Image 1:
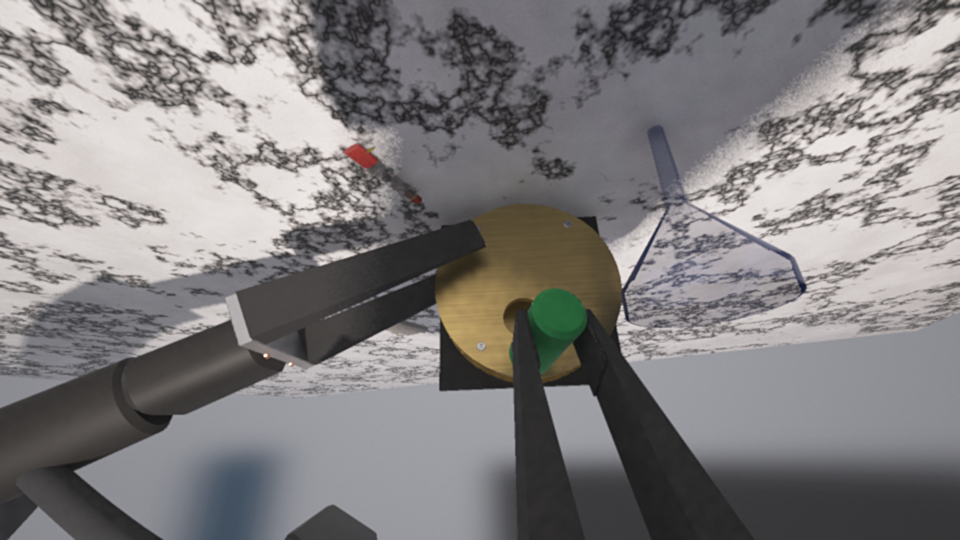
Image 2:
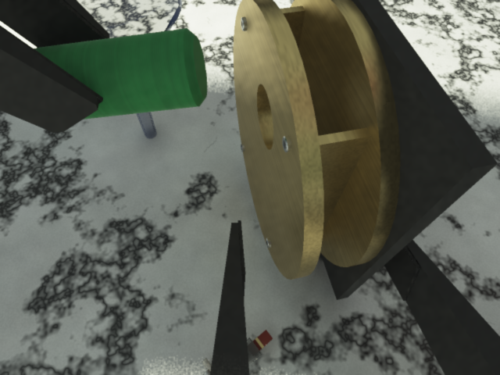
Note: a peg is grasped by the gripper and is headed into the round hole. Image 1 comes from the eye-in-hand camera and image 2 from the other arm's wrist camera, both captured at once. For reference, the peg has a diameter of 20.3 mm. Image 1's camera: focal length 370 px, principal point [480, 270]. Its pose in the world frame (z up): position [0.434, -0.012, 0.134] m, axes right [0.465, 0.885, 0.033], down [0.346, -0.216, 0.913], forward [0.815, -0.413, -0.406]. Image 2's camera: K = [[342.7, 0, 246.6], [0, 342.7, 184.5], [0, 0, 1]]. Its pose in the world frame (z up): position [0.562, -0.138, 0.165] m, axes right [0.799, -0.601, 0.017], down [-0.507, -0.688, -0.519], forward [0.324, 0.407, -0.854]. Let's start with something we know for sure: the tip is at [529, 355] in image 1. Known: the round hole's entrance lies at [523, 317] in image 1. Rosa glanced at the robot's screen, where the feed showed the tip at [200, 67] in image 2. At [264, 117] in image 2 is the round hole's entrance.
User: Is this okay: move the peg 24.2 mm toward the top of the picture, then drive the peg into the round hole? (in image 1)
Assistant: No. Tilt the peg's rear end 10.3° left and 8.1° toward the bottom of the picture, pivoting on its tip. Then make that move, and push it straight in.
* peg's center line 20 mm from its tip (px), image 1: [540, 339]
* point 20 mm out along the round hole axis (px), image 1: [525, 305]
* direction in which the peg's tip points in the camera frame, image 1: [-0.12, 0.53, 0.84]
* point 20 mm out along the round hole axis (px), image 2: [206, 126]
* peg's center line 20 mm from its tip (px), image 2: [130, 76]
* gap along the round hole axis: 19.5 mm
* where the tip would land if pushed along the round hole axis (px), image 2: [269, 58]
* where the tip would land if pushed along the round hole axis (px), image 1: [527, 362]
